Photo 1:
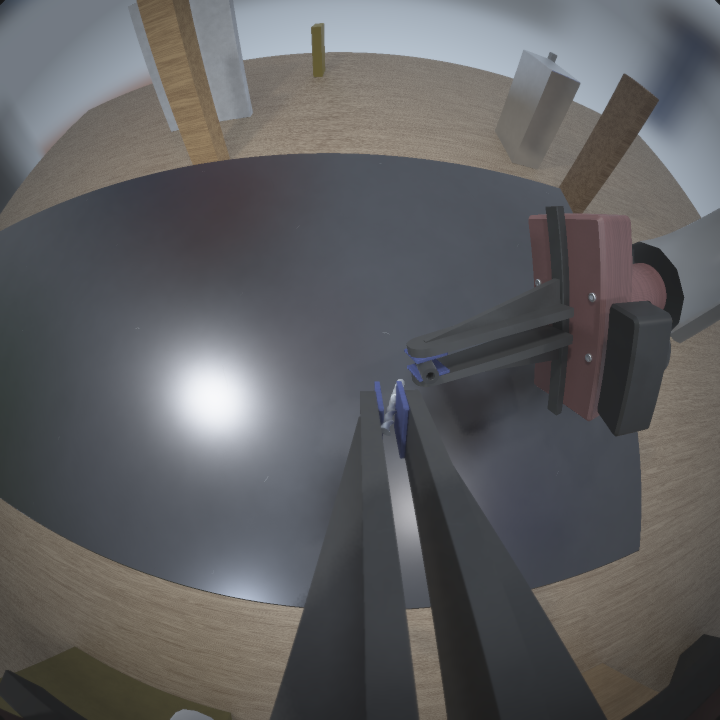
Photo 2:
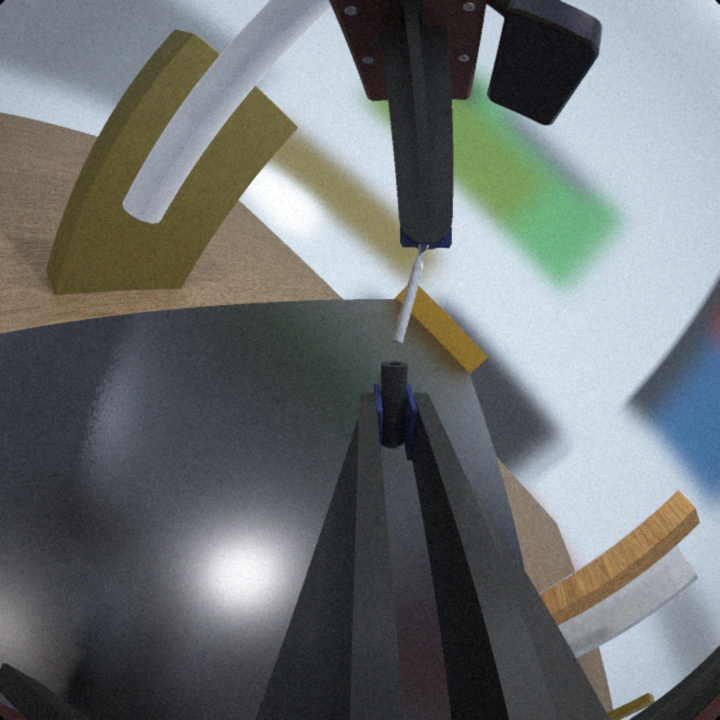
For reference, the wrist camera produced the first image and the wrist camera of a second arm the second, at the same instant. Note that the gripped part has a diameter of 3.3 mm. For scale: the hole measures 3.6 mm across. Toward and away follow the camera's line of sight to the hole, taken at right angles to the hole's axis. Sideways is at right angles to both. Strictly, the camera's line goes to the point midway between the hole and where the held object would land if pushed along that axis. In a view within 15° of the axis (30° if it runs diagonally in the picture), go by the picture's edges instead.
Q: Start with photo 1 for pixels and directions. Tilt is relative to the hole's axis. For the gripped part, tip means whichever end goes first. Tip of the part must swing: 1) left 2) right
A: 1

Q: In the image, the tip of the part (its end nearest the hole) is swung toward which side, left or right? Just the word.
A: right

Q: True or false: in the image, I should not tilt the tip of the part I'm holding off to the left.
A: False

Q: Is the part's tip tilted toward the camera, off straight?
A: No.

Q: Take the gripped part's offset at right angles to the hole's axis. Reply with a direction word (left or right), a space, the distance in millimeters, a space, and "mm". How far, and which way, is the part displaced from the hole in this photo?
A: left 12 mm

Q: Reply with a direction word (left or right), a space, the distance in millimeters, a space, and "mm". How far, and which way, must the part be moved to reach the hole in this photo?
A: right 12 mm

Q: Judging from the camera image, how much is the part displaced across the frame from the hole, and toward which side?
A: 12 mm toward the left
